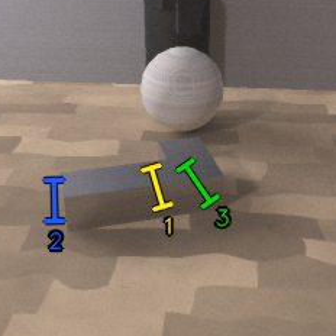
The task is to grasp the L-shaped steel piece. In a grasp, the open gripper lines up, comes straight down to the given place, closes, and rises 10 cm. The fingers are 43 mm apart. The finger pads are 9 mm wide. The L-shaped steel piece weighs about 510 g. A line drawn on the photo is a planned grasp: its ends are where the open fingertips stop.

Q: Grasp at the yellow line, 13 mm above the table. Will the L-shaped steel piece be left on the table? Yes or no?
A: No
